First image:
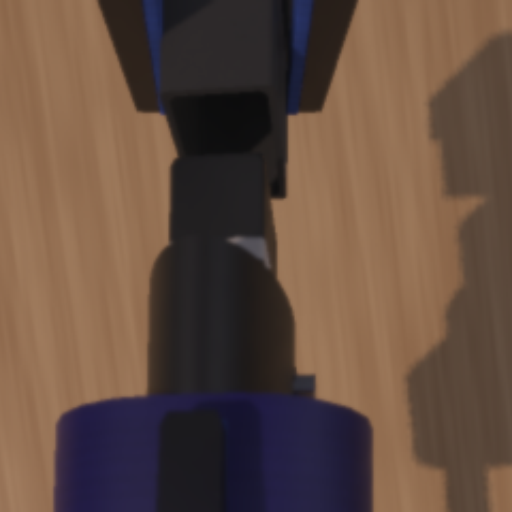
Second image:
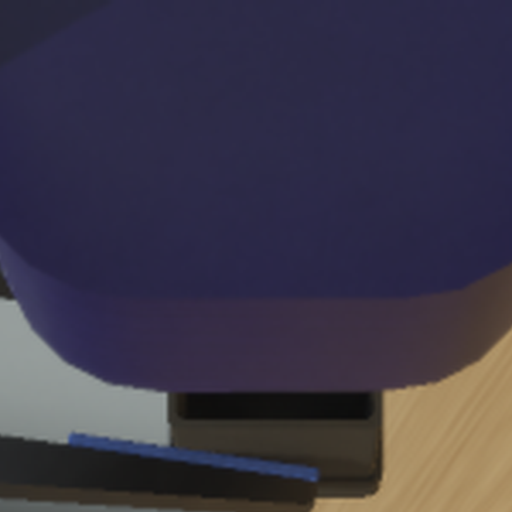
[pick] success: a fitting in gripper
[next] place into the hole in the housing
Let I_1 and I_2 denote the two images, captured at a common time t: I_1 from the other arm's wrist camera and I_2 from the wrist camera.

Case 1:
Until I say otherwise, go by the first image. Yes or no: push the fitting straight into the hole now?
Yes. It's lined up and straight, so guide it straight in.
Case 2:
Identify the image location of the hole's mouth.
[229, 150]
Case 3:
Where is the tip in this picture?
[228, 202]
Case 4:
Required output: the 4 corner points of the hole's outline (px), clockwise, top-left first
[167, 96], [267, 90], [280, 195], [198, 199]
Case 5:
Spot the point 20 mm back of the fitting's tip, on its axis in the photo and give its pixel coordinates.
[226, 326]
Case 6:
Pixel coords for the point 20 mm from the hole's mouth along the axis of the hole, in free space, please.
[227, 273]
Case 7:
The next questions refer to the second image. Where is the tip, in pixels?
[274, 344]
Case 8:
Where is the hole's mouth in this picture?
[275, 369]
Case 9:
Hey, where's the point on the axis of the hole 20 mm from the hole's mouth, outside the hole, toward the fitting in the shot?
[273, 306]
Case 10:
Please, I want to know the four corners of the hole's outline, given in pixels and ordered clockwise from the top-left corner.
[175, 319], [373, 319], [374, 419], [176, 420]
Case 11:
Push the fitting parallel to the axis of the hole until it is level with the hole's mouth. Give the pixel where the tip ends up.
[275, 369]
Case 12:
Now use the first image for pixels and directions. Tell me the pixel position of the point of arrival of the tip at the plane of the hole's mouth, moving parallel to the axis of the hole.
[229, 150]
